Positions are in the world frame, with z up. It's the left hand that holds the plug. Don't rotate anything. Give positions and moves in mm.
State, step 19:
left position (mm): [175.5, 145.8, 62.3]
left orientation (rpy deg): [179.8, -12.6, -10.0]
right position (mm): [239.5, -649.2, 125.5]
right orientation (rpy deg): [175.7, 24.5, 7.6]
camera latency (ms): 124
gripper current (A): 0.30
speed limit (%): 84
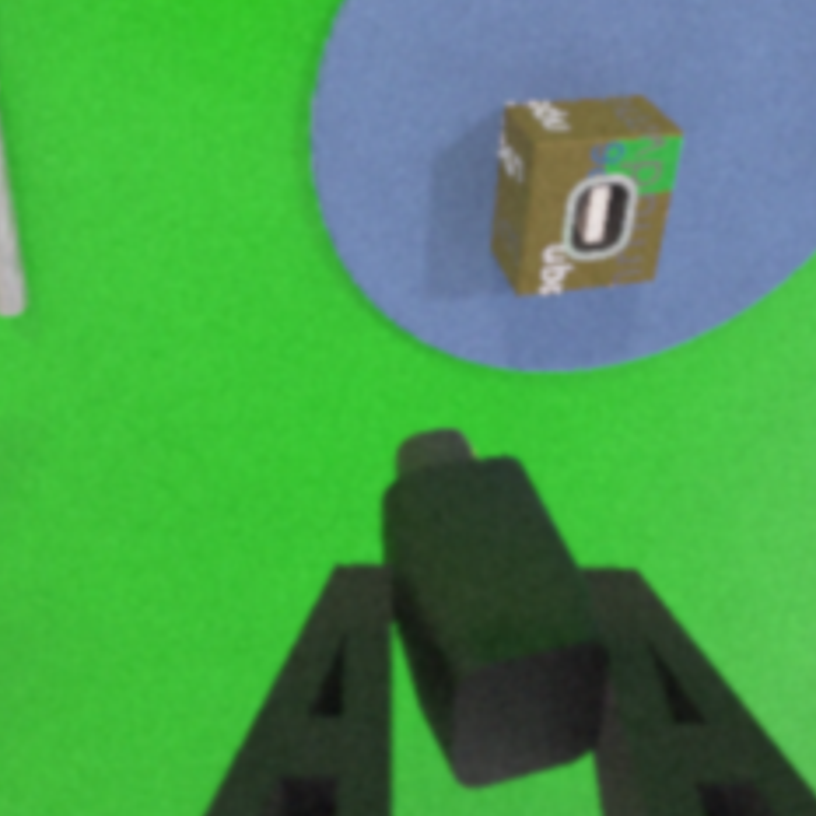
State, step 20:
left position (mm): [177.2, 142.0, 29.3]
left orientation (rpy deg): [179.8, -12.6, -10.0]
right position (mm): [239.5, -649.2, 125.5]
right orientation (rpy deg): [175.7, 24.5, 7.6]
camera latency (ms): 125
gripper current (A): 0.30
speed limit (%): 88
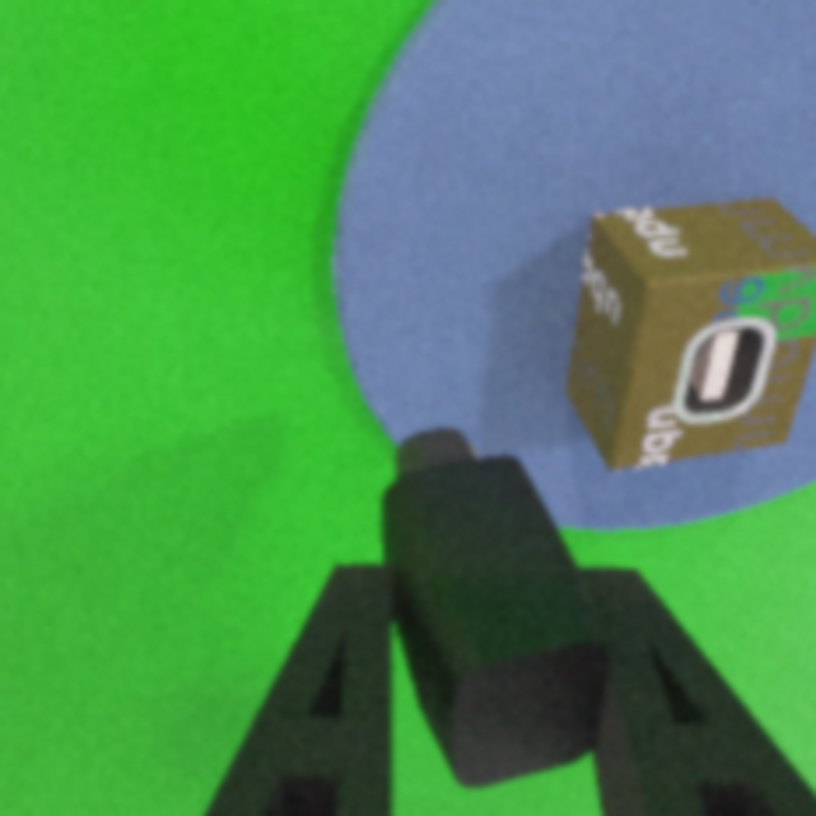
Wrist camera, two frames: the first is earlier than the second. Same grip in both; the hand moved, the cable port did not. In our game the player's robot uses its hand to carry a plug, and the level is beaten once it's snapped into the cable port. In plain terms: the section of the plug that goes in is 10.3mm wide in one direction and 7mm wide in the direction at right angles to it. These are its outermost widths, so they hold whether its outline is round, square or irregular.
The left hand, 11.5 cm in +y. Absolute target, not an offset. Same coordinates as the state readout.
[177.2, 257.0, 29.3]

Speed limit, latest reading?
88%

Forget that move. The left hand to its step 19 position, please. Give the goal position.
[175.5, 145.8, 62.3]
